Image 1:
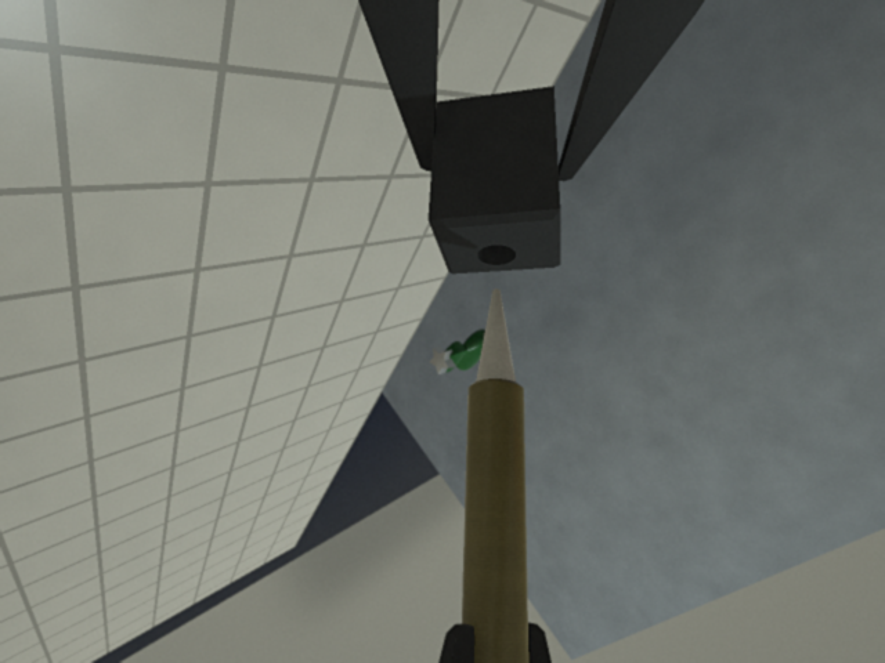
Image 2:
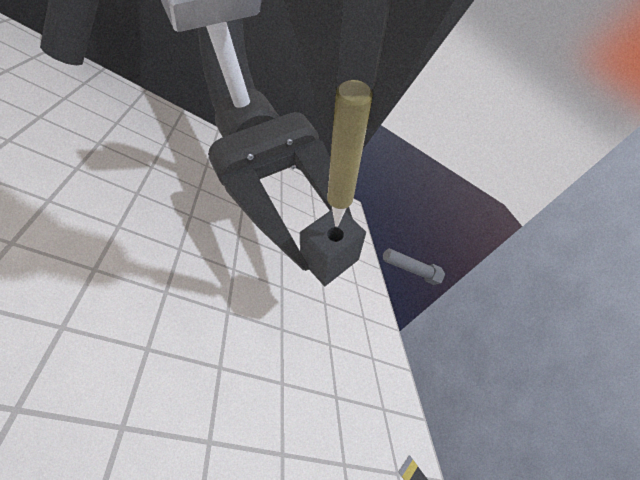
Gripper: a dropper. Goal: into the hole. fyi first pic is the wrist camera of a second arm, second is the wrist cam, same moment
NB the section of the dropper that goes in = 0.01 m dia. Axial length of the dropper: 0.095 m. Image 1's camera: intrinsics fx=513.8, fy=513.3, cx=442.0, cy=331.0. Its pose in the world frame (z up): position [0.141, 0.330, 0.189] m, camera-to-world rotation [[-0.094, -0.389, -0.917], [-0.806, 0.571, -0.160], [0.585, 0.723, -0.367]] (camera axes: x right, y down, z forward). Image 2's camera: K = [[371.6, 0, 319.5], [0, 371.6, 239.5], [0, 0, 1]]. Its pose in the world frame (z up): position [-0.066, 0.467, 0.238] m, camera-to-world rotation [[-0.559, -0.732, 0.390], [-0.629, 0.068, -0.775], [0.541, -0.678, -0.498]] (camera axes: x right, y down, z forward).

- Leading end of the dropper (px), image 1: [496, 290]
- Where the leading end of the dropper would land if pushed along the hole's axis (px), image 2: [335, 234]
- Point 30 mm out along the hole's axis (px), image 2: [339, 206]
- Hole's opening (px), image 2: [335, 234]
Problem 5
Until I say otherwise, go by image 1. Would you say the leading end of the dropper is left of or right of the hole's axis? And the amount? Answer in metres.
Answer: 0.0000 m
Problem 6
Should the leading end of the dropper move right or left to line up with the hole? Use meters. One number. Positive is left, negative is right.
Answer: 0.0000
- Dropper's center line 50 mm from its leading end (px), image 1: [495, 487]
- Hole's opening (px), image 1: [496, 255]
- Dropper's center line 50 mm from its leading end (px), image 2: [344, 169]
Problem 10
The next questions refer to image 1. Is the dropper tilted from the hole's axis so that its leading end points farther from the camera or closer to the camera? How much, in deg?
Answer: 0°
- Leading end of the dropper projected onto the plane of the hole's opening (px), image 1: [496, 255]
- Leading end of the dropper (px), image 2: [336, 225]
